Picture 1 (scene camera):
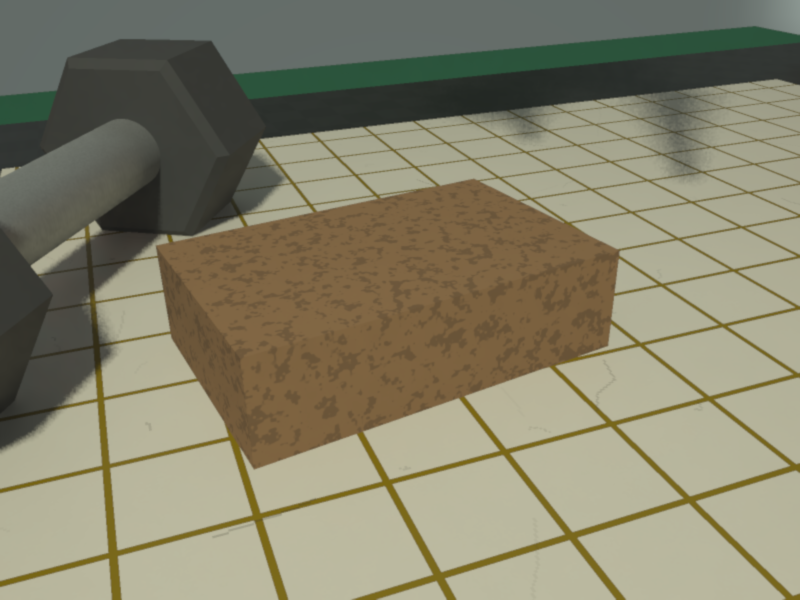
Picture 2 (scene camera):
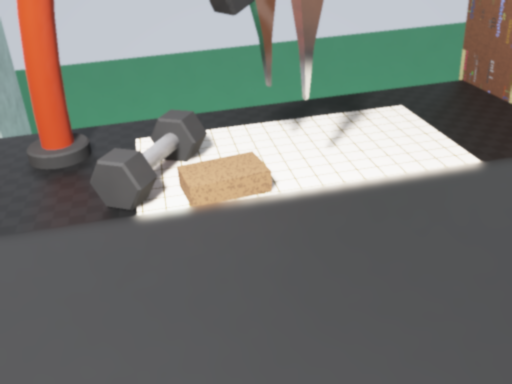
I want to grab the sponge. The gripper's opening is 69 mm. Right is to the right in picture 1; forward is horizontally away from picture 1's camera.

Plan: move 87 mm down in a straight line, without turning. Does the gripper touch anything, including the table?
No.
